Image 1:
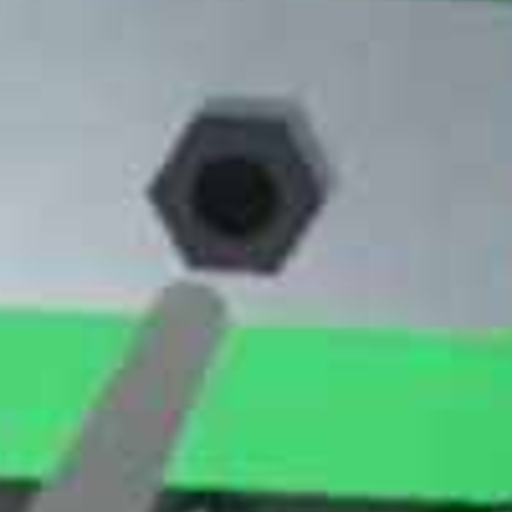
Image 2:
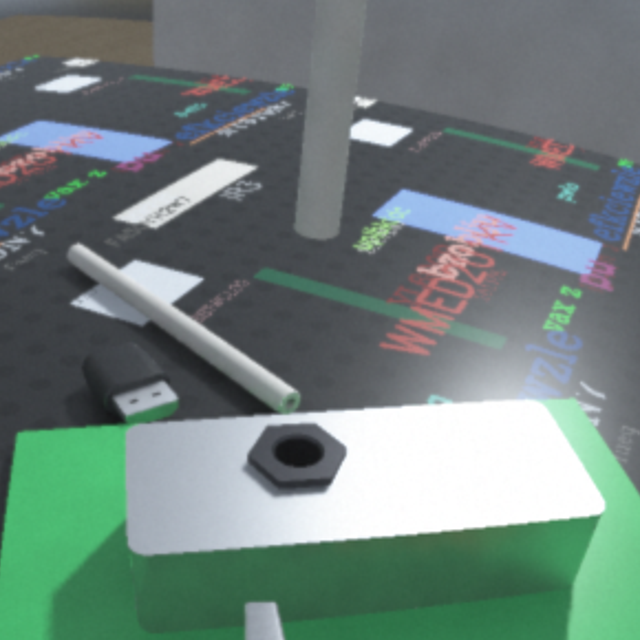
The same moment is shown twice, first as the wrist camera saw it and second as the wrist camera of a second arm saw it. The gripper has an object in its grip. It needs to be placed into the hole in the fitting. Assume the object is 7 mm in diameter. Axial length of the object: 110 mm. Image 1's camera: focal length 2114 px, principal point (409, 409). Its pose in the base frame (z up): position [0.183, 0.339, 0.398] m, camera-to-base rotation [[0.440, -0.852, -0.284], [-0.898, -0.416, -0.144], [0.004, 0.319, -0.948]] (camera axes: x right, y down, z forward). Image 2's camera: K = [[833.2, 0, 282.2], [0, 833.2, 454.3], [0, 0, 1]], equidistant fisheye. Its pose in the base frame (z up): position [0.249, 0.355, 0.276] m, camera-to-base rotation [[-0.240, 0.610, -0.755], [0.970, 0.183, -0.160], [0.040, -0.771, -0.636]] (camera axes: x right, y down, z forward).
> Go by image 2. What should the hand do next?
Tilt the object's back end 2° left, pivoting on its leading end. Then push it straight in.
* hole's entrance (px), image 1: (235, 198)
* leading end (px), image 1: (188, 319)
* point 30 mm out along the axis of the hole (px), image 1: (211, 270)
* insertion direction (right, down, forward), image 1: [0.00, -0.32, 0.95]
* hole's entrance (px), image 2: (298, 450)
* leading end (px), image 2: (316, 229)
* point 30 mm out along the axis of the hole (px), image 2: (307, 310)
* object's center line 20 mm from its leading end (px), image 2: (329, 109)
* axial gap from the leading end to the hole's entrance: 44.6 mm
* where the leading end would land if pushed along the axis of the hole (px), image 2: (301, 448)
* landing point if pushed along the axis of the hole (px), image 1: (228, 202)
